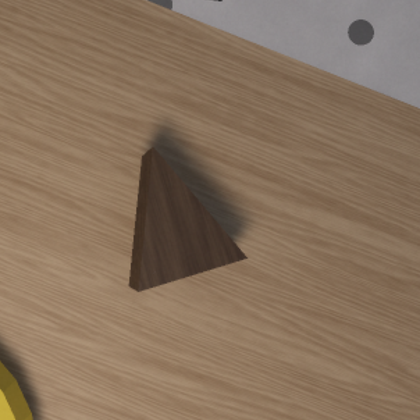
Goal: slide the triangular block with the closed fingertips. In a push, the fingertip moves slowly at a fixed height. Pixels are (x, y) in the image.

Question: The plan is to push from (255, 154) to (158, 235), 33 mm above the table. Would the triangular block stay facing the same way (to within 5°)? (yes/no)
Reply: no
